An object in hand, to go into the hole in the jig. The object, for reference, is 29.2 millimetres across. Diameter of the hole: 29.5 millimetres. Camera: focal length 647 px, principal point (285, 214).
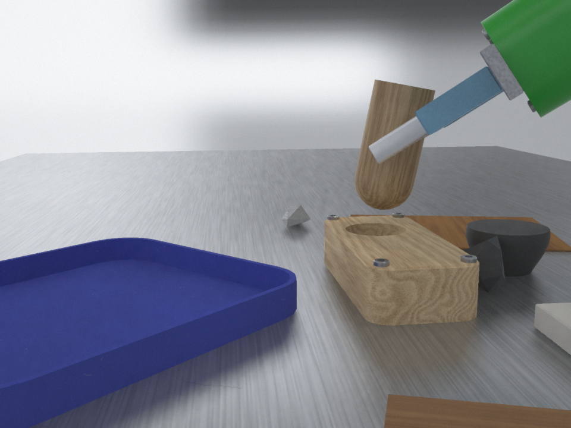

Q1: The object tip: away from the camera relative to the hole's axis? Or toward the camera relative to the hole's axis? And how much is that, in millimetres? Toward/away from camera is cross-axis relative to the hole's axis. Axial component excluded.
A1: Can't tell exactly from this view: somewhere between 0 mm and 10 mm away. I'd look again from closer, or from another side.
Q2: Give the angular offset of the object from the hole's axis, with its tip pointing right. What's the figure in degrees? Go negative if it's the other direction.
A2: -10.9
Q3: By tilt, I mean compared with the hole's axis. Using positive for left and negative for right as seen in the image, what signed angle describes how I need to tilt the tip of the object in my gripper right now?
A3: -10.9°
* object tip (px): (377, 208)
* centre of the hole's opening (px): (375, 229)
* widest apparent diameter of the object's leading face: 12 px
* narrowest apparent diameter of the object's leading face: 2 px
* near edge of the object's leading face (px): (377, 209)
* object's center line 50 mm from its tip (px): (399, 108)
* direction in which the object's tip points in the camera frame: [-0.18, 0.96, 0.22]
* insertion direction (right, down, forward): [0.01, 0.98, 0.19]
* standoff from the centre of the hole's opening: 9 mm
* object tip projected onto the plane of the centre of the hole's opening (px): (377, 225)
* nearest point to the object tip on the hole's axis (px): (376, 211)
